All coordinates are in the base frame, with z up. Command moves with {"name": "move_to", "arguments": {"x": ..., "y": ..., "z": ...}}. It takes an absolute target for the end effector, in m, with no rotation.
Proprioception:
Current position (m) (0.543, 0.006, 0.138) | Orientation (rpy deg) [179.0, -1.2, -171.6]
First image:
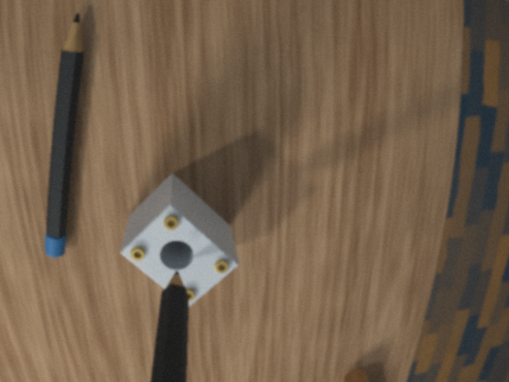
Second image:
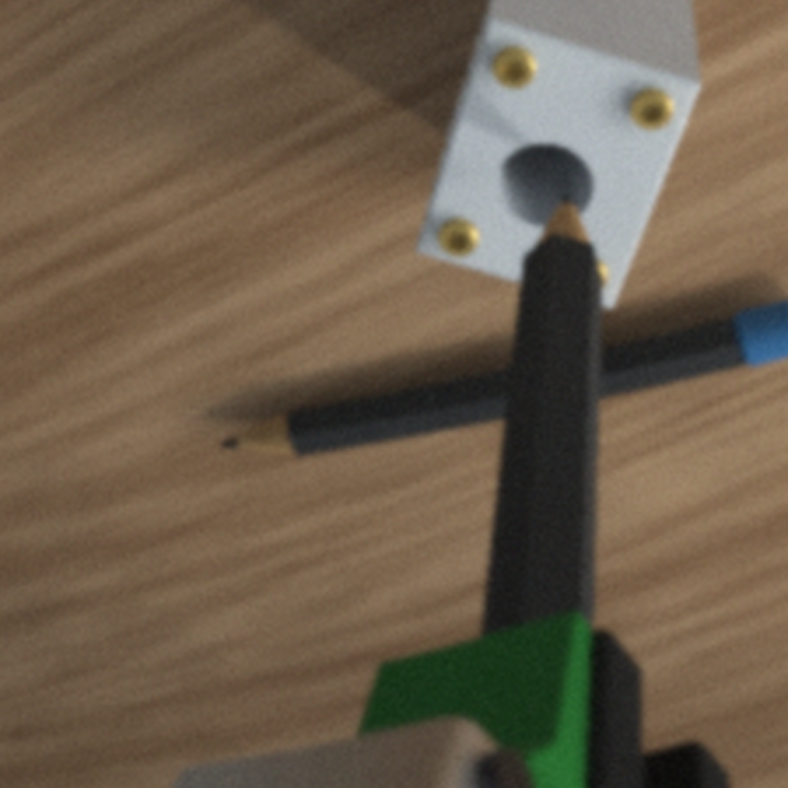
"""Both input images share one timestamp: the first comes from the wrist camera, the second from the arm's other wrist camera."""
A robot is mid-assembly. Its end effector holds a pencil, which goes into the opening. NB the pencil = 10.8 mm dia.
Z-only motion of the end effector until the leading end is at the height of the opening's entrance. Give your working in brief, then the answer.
Now at (0.543, 0.006, 0.138)
Move by (0.000, 0.000, -0.007)
x: 0.543 + 0.000 = 0.543
y: 0.006 + 0.000 = 0.006
z: 0.138 - 0.007 = 0.131
Answer: {"name": "move_to", "arguments": {"x": 0.543, "y": 0.006, "z": 0.131}}
